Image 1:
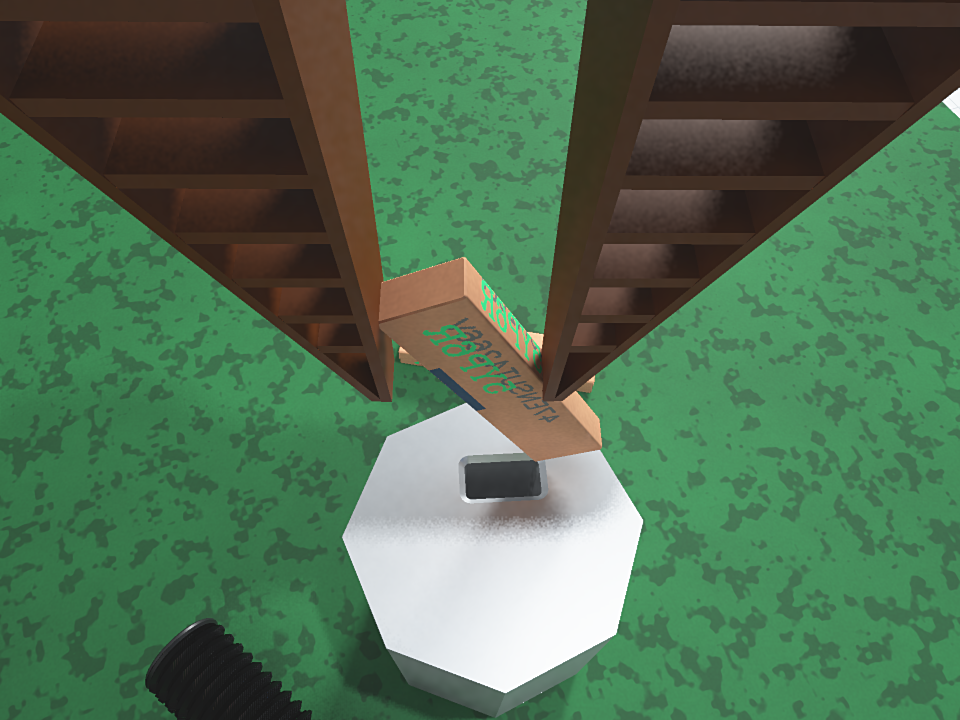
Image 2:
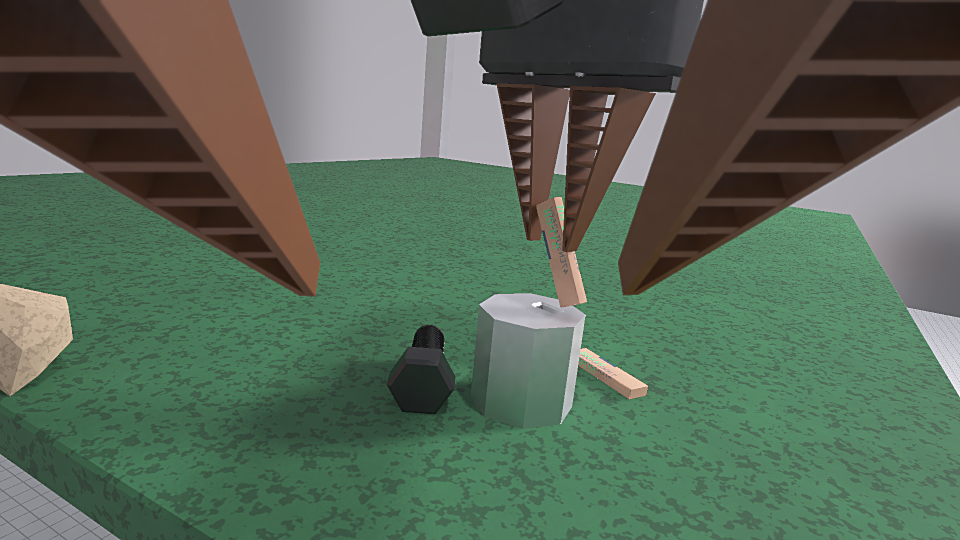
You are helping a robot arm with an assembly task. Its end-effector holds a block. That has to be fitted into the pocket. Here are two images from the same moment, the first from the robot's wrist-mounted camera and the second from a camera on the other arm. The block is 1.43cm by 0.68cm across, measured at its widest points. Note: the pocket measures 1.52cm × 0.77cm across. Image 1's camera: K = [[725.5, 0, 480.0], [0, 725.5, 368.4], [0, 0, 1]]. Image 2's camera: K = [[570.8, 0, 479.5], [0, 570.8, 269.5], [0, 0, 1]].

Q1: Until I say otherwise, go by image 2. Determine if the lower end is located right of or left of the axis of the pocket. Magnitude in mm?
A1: 13.5 mm right
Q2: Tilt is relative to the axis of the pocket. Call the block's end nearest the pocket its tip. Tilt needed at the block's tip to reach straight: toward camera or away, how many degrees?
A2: Away, 17°
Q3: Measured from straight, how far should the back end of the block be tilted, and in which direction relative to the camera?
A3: 17°, toward the camera
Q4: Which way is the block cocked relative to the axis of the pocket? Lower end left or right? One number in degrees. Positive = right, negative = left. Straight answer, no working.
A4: 21
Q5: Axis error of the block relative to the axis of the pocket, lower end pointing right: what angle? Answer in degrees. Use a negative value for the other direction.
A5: 21
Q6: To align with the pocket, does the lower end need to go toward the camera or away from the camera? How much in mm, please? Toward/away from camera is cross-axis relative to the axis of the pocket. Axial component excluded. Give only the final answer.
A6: 3.5 mm away
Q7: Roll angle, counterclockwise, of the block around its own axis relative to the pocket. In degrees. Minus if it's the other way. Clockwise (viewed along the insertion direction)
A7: -3
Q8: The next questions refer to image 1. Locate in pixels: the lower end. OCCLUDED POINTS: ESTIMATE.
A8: (566, 440)
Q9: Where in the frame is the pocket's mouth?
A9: (503, 477)
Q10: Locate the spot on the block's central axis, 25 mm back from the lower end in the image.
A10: (517, 390)
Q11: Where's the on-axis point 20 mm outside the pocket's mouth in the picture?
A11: (507, 435)
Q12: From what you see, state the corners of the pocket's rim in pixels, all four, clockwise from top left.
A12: (464, 461), (538, 457), (542, 493), (466, 497)
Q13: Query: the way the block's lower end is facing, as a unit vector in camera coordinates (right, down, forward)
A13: [0.43, 0.42, 0.80]
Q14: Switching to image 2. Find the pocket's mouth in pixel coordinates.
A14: (548, 307)
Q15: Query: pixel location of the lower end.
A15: (573, 305)
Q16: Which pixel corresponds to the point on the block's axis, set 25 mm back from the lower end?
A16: (562, 260)
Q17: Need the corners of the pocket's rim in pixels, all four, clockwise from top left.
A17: (533, 304), (542, 302), (563, 310), (554, 313)
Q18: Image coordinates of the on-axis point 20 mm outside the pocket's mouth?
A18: (552, 273)
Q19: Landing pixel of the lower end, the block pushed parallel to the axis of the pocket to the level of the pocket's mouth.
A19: (572, 313)
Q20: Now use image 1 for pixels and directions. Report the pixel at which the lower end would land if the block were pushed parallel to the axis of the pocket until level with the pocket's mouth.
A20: (563, 449)
